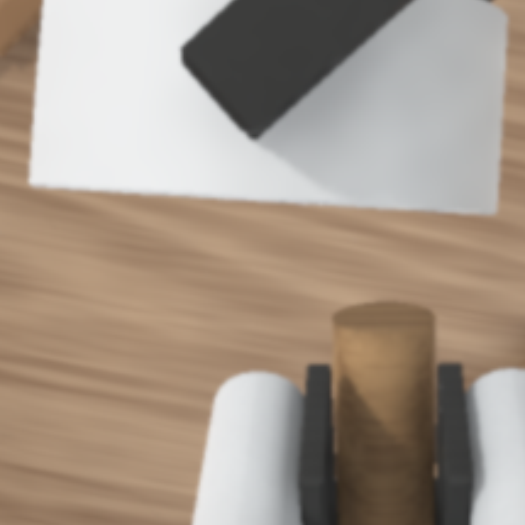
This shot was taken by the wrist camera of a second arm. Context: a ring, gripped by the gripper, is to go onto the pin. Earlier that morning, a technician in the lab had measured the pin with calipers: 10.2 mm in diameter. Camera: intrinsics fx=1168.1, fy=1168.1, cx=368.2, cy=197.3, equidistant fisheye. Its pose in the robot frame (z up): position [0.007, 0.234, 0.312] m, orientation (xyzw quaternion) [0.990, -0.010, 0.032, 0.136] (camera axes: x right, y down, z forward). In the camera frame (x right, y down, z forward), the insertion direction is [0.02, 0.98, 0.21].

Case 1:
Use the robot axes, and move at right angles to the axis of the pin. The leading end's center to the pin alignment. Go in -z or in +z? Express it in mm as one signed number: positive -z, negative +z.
0.0

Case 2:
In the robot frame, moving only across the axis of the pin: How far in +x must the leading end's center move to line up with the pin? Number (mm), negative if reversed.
11.4
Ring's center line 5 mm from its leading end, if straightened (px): (261, 149)
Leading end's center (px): (263, 200)
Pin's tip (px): (383, 317)
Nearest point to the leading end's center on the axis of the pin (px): (382, 197)
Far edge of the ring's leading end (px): (269, 201)
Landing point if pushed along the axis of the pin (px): (267, 320)

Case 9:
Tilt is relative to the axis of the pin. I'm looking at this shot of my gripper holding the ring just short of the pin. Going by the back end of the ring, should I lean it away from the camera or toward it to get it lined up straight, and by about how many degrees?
Toward the camera, 12°

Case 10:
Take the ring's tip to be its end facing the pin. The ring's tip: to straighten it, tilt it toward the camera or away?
Away, by 12°.

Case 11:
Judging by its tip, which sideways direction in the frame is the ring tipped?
Left

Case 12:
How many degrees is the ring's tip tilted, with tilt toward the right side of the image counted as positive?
-5°
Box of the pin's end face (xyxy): [332, 301, 435, 333]

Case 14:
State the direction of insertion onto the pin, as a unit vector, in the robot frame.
[0.00, -1.00, 0.06]

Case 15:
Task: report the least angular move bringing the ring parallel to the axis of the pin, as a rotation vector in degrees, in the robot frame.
[12, 0, 5]

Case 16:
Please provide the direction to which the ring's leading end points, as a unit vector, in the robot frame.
[-0.09, -0.96, 0.27]
